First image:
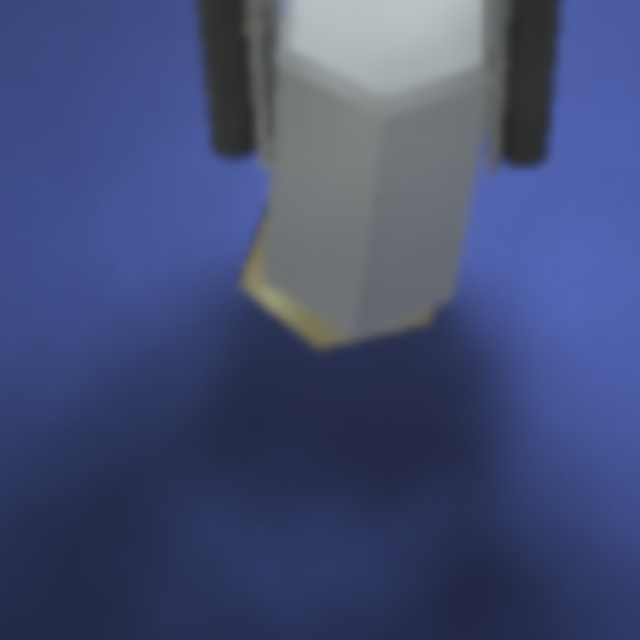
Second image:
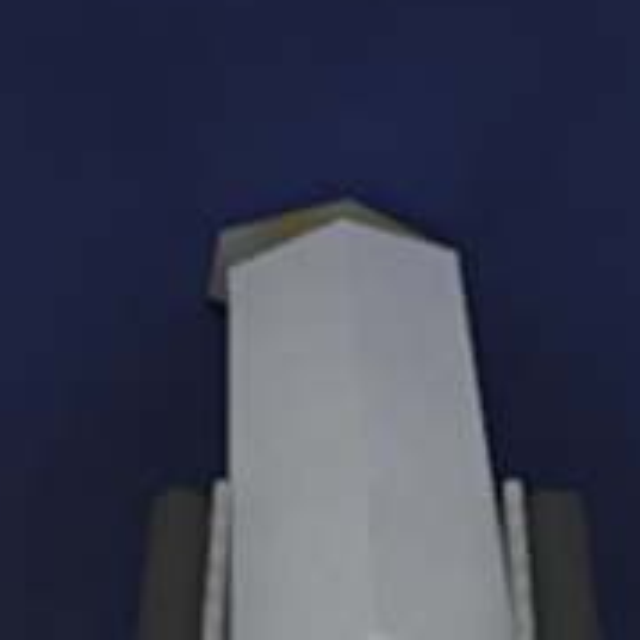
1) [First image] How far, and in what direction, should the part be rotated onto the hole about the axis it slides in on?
10 degrees clockwise

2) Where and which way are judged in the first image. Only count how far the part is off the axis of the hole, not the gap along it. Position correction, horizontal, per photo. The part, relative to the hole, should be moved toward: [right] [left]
Left

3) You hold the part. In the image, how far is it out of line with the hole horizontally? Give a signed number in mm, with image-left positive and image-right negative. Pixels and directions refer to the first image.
-1 mm

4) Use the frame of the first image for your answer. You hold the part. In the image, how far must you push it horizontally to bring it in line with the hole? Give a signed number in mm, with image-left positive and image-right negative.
+1 mm

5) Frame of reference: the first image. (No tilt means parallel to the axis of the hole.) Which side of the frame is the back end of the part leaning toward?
Right
